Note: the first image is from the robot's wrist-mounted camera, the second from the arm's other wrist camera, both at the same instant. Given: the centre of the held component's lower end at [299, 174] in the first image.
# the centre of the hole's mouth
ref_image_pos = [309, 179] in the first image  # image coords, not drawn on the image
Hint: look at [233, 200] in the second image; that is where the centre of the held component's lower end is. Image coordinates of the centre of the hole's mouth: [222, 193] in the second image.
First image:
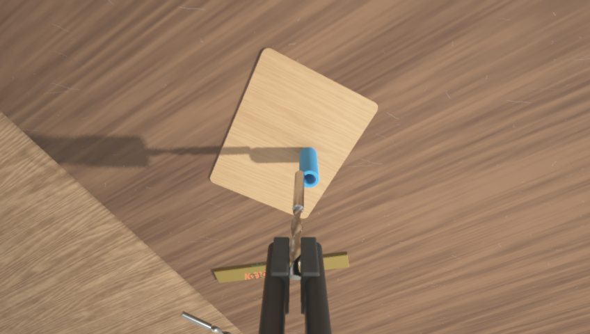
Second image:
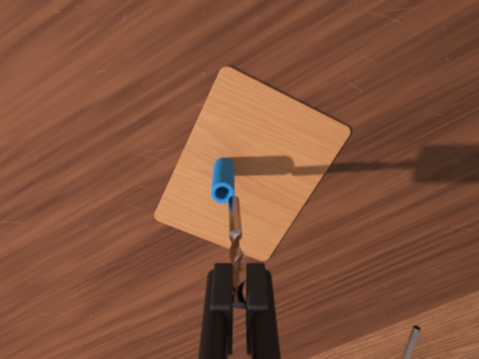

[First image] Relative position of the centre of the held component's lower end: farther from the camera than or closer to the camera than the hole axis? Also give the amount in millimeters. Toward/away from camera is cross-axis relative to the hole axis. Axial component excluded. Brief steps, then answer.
The first image: leading end at [299, 174], hole at [309, 179]
The second image: leading end at [233, 200], hole at [222, 193]
Let g be the gap along the axis, d the offset away from the first image's camera, and s the offset to the right in the first image
s ≈ -6.4 mm
In the first image it looks -4.0 mm out along the axis: 0.53 g + 0.85 d + 0.02 s = -4.0
In the second image it looks 3.7 mm out along the axis: 0.47 g - 0.88 d + 0.09 s = 3.7
Solving: g = 0.3 mm, d = -4.7 mm
So: closer, 4.7 mm
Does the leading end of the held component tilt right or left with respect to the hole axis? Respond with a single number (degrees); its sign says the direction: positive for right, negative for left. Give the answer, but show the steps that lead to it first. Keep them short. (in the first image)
Leading end at [299, 174]
50 mm back along its center line: [297, 222]
If it were straight, that would be at [299, 220]
The difference has a component of 2.2 px left
At about 1.8 px/mm, that's 2.2 / 1.8 = 1.2 mm
Its tail end leans asin(1.2 / 50) = 1° that way, so its leading end points right
So: 1
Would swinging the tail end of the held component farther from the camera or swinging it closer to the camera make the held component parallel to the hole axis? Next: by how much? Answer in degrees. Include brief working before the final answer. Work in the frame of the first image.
If it were straight, the held component would be seen about 31° from end-on
It's seen about 33° from end-on
Its tail end leans 33 - 31 = 2° farther from the camera, so its leading end points closer to the camera
So: closer, 2 degrees
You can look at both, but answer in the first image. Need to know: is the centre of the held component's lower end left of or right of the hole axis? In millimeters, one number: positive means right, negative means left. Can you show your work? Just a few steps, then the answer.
Leading end at [299, 174], hole at [309, 179]
Gap along the axis ≈ 0.3 mm
Pushed straight in, it lands at [299, 174]
Its miss has a component of 9.1 px left
Scale that way ≈ 1.42 px/mm
Offset = 9.1 / 1.42 = 6.4 mm
So: -6.4
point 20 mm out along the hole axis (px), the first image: [309, 195]
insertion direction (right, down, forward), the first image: [0.02, -0.49, 0.87]
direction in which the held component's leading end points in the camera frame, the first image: [0.04, -0.52, 0.85]
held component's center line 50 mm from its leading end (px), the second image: [236, 249]
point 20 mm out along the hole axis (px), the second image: [221, 211]
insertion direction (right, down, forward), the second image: [-0.02, -0.44, 0.90]
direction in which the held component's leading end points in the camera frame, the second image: [-0.04, -0.41, 0.91]
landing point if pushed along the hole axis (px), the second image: [233, 199]
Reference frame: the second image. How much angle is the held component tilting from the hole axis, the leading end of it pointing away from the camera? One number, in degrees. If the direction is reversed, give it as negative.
2
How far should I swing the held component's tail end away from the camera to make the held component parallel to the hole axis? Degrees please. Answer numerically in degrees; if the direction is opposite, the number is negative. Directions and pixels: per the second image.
2
